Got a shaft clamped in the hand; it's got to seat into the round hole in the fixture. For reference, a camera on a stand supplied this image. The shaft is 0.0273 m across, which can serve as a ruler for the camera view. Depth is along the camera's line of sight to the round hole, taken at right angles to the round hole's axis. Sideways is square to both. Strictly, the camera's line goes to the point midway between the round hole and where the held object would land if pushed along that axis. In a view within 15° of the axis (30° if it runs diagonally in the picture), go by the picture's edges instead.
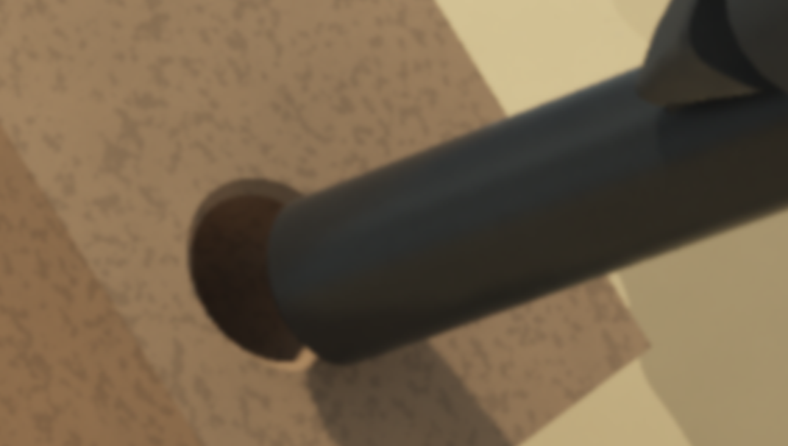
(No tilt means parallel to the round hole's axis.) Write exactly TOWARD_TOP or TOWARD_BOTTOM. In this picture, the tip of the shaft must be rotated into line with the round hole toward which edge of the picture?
TOWARD_BOTTOM

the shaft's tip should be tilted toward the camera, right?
no

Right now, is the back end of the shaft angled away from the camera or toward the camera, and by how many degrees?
Away from the camera, 11 degrees

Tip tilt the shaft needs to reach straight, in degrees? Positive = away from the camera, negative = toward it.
+11°

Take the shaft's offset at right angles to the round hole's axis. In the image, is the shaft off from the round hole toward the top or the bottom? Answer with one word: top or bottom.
bottom

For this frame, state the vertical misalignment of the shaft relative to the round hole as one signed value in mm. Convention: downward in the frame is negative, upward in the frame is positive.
-5.1 mm

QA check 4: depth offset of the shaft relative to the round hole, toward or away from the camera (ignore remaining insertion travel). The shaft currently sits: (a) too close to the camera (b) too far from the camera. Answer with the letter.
b
